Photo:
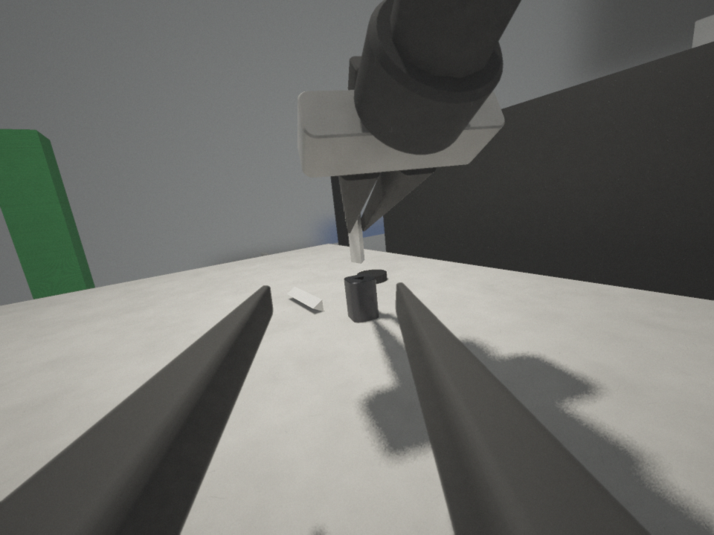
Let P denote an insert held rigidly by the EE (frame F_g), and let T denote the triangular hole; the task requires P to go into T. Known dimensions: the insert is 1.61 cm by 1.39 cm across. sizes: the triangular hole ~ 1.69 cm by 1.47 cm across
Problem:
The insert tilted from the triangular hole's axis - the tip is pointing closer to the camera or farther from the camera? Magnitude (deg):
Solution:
farther, 3°

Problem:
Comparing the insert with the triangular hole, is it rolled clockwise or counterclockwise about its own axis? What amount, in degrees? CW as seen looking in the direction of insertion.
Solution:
Unclear from this view: somewhere between 13° clockwise and 20° counterclockwise. A closer look or another angle would help.

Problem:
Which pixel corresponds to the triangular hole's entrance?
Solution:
(359, 277)

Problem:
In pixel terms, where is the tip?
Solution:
(359, 261)

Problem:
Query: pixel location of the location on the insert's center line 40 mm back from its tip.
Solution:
(355, 226)

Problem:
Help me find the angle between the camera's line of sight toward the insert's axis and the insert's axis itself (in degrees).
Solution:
75°

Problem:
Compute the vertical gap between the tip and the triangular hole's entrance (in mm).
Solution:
19.5 mm

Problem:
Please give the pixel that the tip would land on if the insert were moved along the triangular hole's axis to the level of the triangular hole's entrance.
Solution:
(360, 278)
